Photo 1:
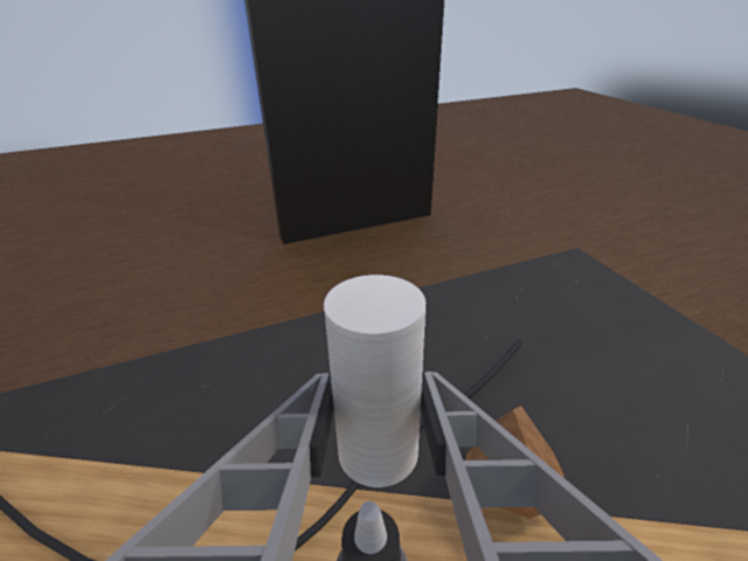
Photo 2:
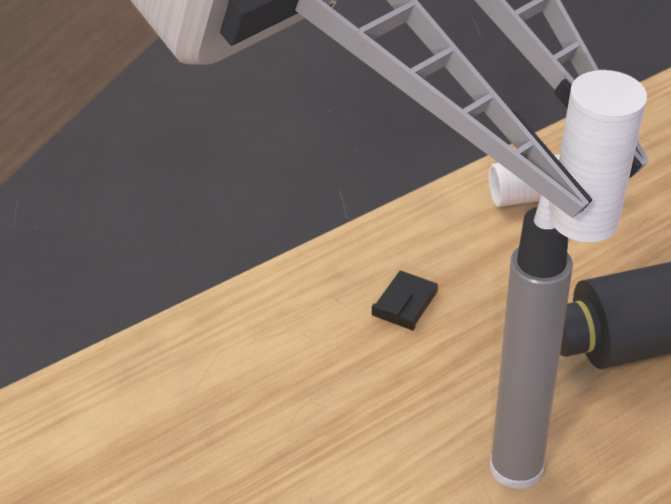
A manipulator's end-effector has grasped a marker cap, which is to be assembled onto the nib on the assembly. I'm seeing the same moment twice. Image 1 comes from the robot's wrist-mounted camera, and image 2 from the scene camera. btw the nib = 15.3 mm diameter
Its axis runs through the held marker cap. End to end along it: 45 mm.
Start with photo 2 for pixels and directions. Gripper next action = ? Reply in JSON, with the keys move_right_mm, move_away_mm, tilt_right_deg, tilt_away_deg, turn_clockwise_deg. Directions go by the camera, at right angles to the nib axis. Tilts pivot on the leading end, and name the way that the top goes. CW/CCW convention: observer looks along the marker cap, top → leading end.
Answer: {"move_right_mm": -10.7, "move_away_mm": 10.3, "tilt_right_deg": -2, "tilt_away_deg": 1, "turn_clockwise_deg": 0}
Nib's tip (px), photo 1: (369, 511)
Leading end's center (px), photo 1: (378, 451)
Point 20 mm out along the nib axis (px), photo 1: (367, 456)
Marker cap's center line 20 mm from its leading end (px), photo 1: (376, 394)
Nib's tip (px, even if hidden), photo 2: (550, 192)
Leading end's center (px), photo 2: (584, 219)
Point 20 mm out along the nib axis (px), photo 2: (556, 139)
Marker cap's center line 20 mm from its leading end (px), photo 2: (594, 166)
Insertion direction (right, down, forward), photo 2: [0.03, 0.73, 0.69]
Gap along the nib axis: 0 mm
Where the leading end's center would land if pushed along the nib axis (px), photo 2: (584, 220)
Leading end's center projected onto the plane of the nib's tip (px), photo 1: (378, 452)

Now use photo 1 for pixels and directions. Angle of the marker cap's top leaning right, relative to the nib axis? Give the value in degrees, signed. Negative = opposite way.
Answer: 0
